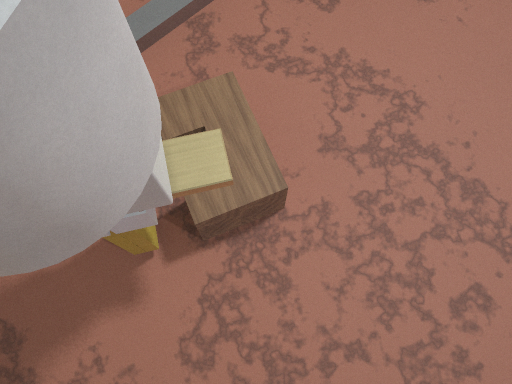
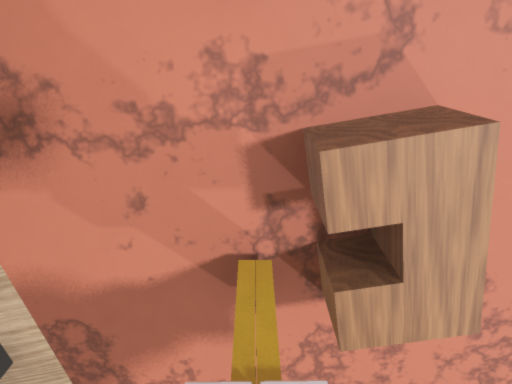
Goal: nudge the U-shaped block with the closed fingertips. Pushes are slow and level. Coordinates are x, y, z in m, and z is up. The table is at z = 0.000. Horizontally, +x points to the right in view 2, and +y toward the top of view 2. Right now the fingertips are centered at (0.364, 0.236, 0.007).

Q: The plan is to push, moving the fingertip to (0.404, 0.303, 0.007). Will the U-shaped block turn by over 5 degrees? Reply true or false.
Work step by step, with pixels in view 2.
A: The push goes from (255, 282) to (376, 113).
In view 2, it goes mostly up.
The center of mass is at (395, 227). Projected to the push's height, it's at (385, 215).
The push's line passes left of the center of mass.
Pushing up, left of the center of mass, turns it clockwise.
Answer: true
